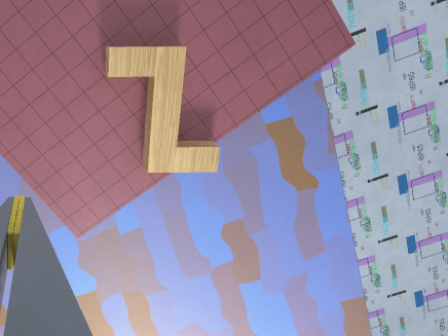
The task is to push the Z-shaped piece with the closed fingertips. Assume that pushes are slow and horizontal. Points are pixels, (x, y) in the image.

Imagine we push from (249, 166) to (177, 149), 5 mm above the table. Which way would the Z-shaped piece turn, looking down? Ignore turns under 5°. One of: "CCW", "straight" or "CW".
CW
